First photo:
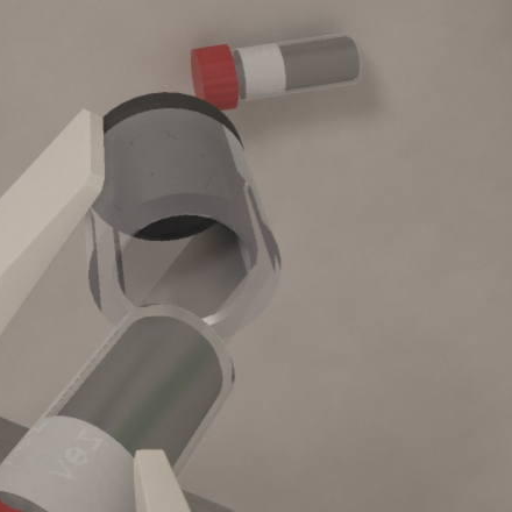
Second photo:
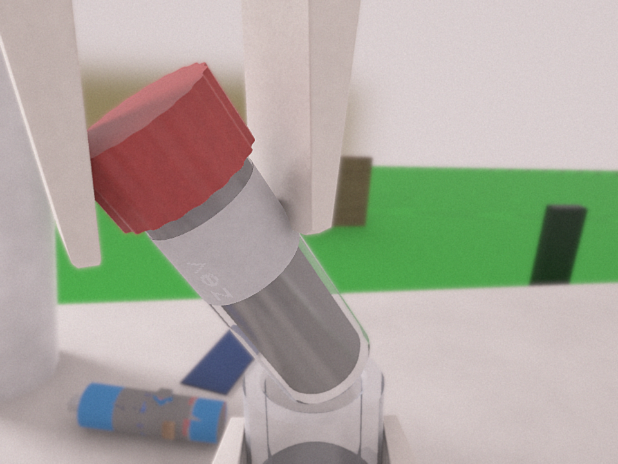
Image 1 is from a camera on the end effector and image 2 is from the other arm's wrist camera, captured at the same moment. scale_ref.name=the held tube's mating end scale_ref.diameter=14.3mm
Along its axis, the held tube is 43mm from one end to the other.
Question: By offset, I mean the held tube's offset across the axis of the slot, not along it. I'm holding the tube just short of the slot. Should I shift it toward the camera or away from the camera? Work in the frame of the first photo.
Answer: I should shift it toward the camera.
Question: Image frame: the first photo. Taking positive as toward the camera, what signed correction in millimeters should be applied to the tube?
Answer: +5.9 mm
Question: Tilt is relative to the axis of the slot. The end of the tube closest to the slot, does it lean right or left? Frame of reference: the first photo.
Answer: It leans right.
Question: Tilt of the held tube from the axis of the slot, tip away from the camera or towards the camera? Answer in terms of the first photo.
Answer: Away
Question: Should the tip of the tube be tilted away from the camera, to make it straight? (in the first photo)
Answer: No
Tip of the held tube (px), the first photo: [178, 353]
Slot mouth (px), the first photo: [184, 273]
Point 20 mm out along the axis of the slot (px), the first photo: [209, 400]
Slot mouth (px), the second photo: [313, 378]
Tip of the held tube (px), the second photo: [327, 364]
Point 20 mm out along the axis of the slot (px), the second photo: [311, 259]
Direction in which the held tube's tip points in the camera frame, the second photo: [0.48, 0.72, 0.50]
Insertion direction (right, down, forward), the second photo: [0.02, 0.94, 0.33]
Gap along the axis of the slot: 6.4 mm
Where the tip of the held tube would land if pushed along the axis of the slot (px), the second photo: [327, 402]
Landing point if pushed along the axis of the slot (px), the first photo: [171, 316]
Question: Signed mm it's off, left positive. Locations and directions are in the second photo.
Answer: -2.1 mm
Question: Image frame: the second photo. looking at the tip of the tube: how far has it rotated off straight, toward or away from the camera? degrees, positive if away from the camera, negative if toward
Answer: +16°
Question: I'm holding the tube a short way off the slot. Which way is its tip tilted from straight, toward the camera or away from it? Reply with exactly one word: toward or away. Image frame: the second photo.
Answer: away
